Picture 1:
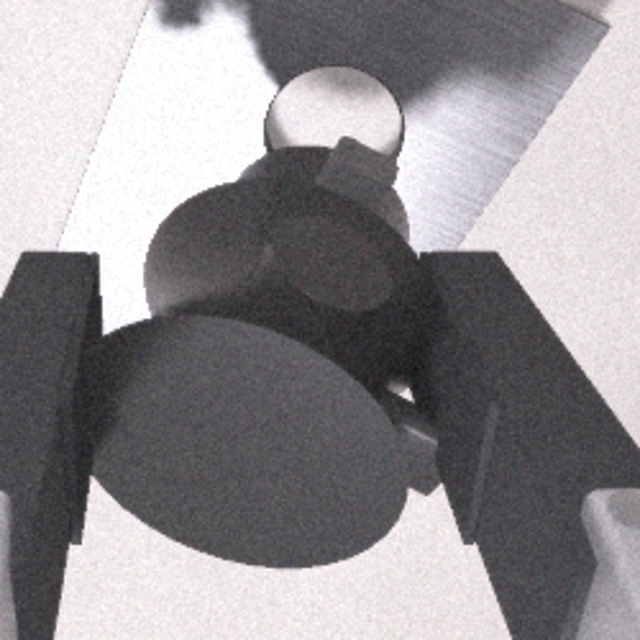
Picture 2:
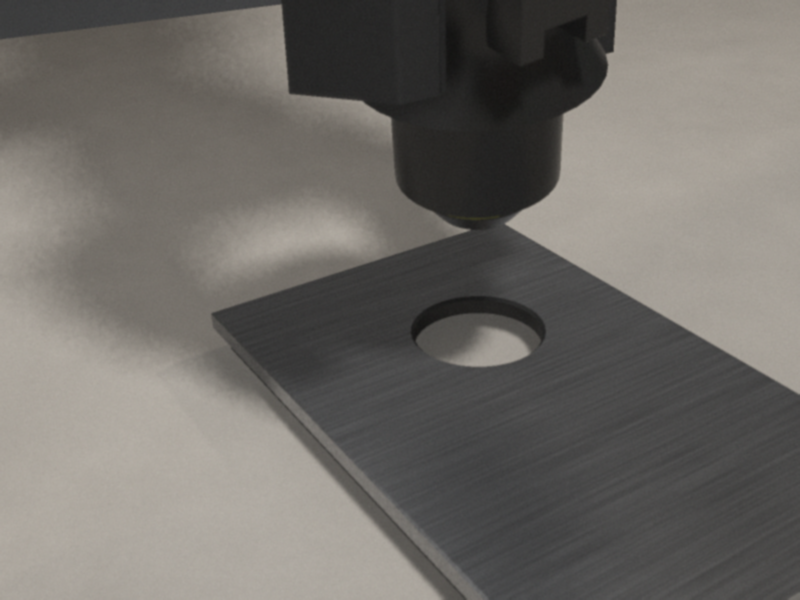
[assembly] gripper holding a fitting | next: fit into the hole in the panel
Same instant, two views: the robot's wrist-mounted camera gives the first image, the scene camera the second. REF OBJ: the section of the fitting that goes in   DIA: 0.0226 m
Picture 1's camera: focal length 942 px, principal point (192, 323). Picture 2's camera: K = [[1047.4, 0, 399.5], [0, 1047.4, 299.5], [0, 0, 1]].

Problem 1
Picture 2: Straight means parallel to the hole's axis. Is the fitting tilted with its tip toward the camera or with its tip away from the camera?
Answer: It's tilted 10.6° with its tip away from the camera.
